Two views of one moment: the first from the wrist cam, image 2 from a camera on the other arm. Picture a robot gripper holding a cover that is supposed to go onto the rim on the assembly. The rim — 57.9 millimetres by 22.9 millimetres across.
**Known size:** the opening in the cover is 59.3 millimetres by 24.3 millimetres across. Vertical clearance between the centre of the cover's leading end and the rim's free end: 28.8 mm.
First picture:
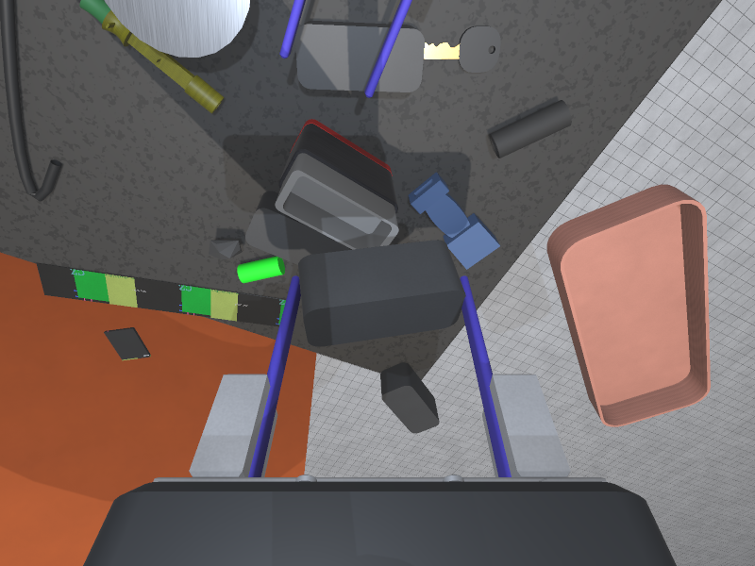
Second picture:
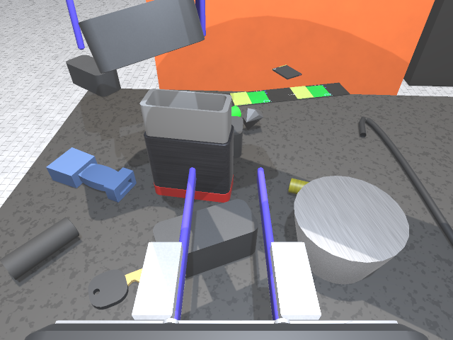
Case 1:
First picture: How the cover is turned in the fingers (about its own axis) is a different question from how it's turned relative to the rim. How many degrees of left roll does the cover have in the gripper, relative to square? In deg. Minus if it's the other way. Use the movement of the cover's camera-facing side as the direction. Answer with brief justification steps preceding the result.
Across its leading end, its midline runs from (300, 277) to (444, 259)
Square in the fingers, that would run from (300, 279) to (444, 257)
So it's rolled about 2° right
Answer: -2
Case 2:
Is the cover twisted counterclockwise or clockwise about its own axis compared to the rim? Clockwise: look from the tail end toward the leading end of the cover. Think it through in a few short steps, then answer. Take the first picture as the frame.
Across its leading end, its midline runs from (300, 277) to (444, 259)
Matched to the rim, that would run from (308, 249) to (427, 284)
So it's rolled about 33° counterclockwise
Answer: Counterclockwise
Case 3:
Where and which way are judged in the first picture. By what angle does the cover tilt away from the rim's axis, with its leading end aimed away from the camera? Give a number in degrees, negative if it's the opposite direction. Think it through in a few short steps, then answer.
Leading end at (373, 268)
20 mm back along its center line: (382, 306)
If it were straight, that would be at (375, 295)
The difference has a component of 12.3 px farther from the camera
At about 1.96 px/mm, that's 12.3 / 1.96 = 6.3 mm
Its tail end leans asin(6.3 / 20) = 18° that way, so its leading end points closer to the camera
Answer: -18
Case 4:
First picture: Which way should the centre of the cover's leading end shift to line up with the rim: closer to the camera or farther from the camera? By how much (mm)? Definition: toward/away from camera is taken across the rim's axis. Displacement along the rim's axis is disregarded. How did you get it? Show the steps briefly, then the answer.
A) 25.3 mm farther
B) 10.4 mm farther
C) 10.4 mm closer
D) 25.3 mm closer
The first picture: leading end at (373, 268), rim at (338, 218)
The second picture: leading end at (152, 55), rim at (186, 100)
Let g be the gap along the axis, d the offset away from the first picture's camera, and s the offset to the right in the first picture
s ≈ 16.1 mm
In the first picture it looks 20.5 mm out along the axis: 0.44 g + 0.89 d - 0.08 s = 20.5
In the second picture it looks 27.9 mm out along the axis: 0.87 g + 0.48 d - 0.12 s = 27.9
Solving: g = 28.6 mm, d = 10.4 mm
Answer: C
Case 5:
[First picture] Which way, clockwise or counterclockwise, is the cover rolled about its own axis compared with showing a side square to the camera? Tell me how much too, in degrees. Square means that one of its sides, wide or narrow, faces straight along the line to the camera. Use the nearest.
9° clockwise
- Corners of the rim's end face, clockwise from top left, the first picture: (294, 167), (401, 228), (376, 262), (272, 207)
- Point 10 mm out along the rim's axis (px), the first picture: (337, 227)
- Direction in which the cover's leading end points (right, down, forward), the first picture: [-0.19, -0.79, 0.58]
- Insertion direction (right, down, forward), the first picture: [-0.05, -0.57, 0.82]
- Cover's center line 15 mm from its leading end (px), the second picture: (142, 28)
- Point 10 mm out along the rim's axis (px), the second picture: (185, 86)
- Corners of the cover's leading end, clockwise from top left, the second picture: (99, 70), (193, 39), (207, 39), (100, 74)
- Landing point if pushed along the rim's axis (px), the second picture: (158, 97)
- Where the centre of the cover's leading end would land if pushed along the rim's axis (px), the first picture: (371, 236)
